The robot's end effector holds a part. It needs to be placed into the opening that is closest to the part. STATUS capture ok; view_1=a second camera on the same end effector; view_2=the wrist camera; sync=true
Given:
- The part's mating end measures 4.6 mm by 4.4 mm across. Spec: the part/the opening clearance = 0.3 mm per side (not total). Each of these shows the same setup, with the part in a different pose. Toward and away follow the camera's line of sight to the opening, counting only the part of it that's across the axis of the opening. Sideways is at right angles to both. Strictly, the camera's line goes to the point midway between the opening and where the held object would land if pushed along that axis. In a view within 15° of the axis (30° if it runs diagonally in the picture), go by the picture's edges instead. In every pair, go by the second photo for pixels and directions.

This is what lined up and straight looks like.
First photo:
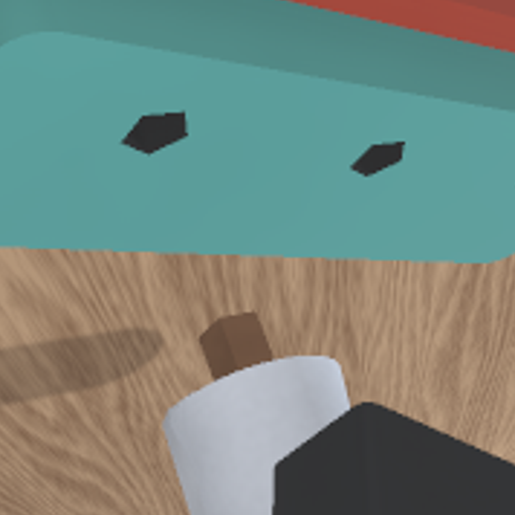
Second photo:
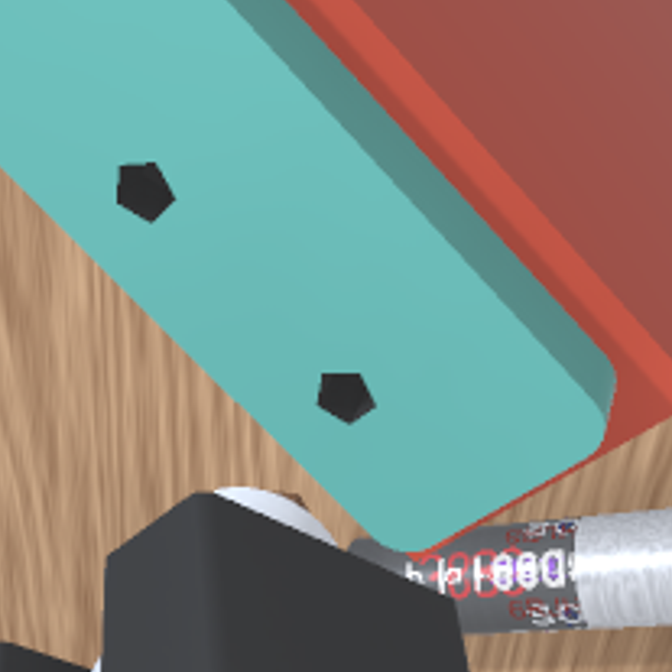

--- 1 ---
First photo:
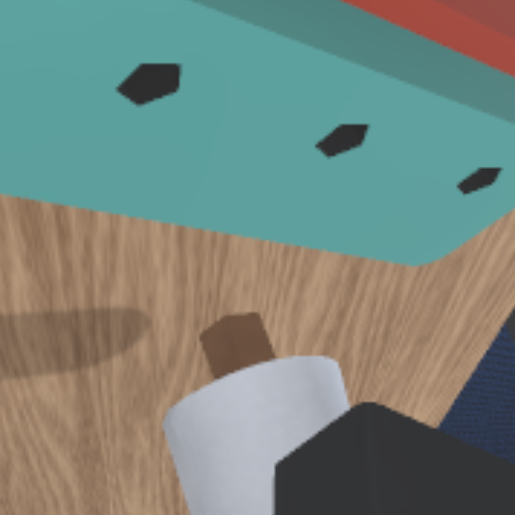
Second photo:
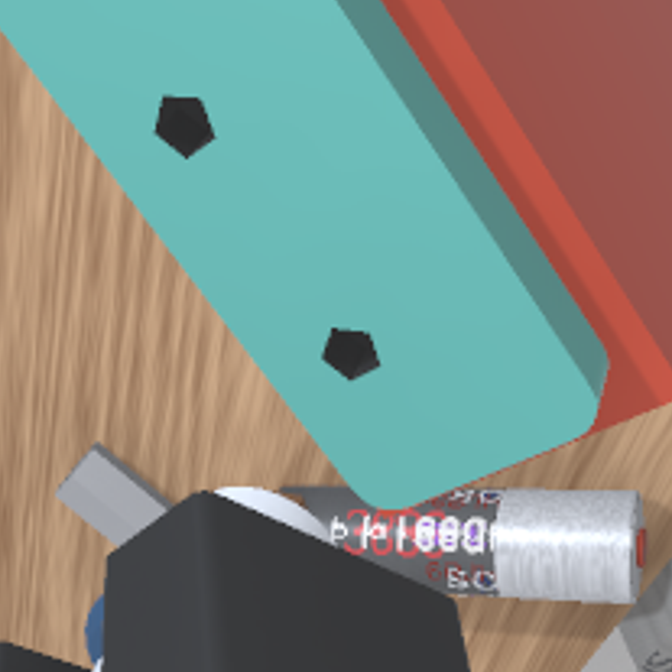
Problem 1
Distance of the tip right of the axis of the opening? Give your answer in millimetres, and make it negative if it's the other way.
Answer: 1
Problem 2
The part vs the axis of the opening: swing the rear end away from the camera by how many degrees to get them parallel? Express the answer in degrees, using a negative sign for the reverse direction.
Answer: 0
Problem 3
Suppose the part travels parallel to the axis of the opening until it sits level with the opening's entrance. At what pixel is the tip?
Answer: [360, 367]

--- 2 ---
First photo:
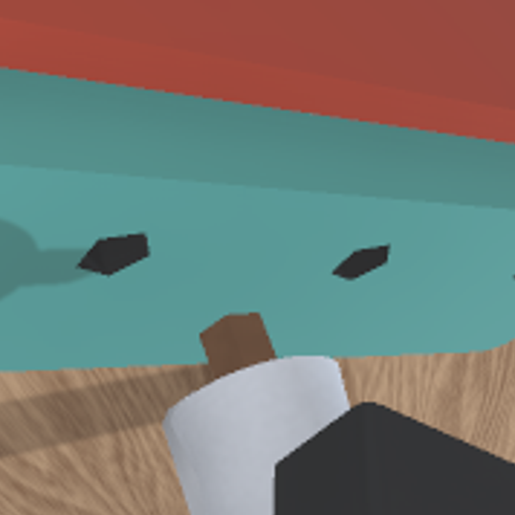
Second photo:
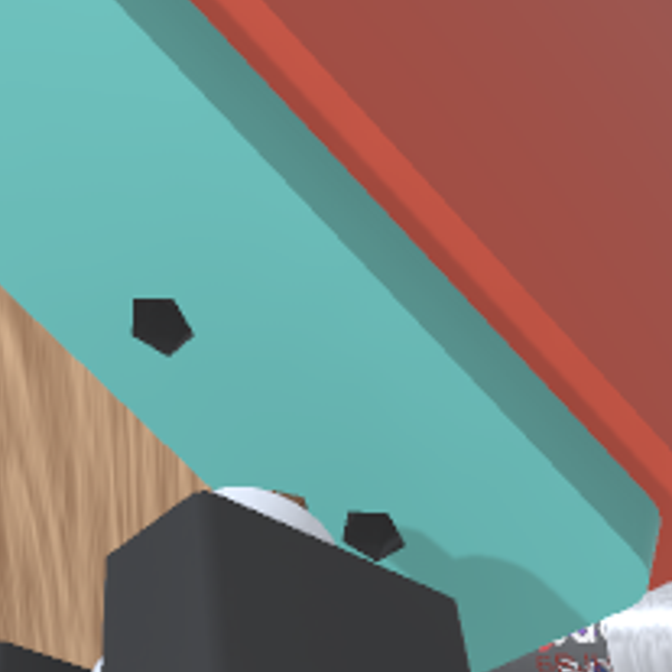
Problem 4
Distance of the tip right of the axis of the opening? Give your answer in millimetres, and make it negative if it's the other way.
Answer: -7
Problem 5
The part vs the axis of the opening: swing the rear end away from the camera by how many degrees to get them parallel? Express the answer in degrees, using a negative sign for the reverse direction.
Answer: 1
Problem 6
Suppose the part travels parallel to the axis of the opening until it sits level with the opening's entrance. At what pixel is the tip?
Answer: [308, 469]

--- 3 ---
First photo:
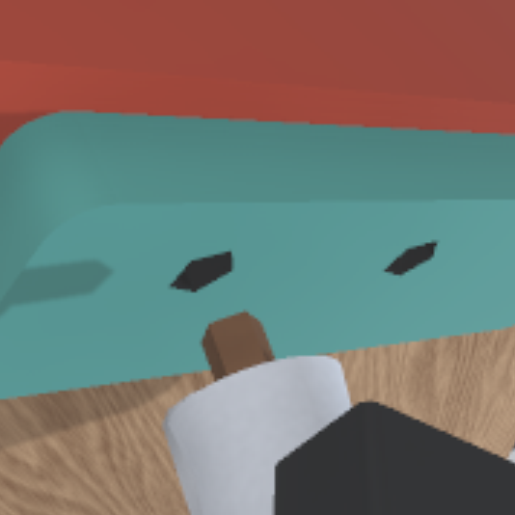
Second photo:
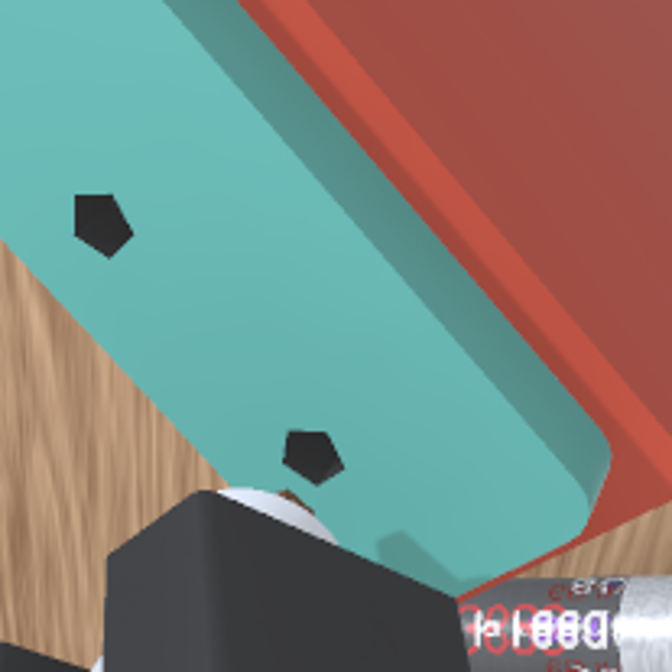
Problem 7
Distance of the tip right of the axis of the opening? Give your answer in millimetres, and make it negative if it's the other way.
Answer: 1
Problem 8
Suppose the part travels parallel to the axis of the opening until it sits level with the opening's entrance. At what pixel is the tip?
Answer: [312, 474]
